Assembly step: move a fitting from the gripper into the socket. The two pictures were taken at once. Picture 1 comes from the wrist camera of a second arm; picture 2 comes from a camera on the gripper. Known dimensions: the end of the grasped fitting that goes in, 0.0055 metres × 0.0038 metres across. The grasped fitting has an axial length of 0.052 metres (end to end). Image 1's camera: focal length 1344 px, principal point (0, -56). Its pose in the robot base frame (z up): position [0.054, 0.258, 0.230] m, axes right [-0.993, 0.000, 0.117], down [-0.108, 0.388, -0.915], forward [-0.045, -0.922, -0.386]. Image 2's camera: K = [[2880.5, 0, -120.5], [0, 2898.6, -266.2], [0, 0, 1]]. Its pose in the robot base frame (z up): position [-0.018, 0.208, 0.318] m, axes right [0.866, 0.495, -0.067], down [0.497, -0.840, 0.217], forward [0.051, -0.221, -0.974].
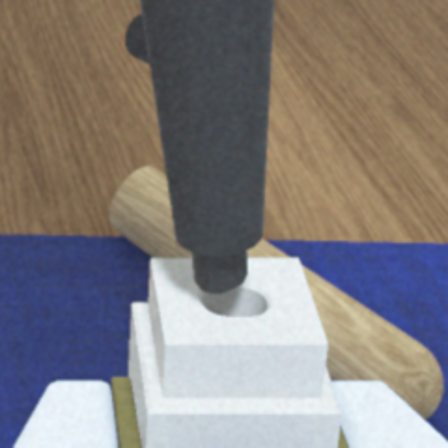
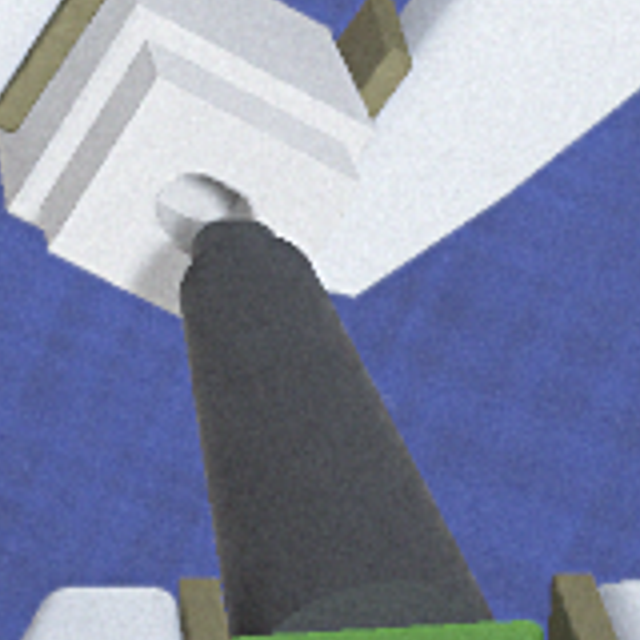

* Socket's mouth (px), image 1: (235, 299)
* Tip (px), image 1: (221, 282)
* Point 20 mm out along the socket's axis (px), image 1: (250, 113)
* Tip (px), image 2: (232, 242)
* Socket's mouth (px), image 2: (205, 217)
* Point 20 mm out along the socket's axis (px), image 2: (257, 381)
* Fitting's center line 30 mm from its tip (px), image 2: (339, 572)
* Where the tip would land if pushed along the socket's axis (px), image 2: (227, 226)
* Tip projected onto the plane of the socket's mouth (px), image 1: (219, 300)
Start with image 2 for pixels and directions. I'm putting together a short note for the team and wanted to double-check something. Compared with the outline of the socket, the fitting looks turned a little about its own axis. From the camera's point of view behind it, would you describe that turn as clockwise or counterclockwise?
Counterclockwise
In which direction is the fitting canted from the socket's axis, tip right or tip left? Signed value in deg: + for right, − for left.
0
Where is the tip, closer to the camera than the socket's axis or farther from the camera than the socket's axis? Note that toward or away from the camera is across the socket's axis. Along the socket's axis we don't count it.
Farther
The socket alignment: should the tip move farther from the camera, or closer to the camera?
Closer
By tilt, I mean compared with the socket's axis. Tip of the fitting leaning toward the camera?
Yes
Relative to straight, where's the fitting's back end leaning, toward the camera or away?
It's leaning away from the camera.
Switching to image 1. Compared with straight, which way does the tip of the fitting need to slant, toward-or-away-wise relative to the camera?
Away from the camera
